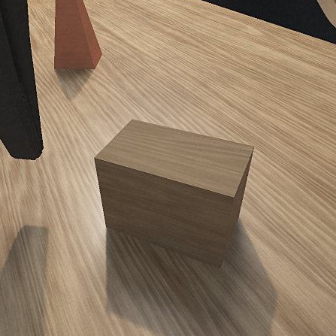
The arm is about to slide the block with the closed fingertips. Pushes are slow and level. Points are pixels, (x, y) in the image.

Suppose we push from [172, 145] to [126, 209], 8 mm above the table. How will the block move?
It slides, and turns counterclockwise by about 50° (seen from above).
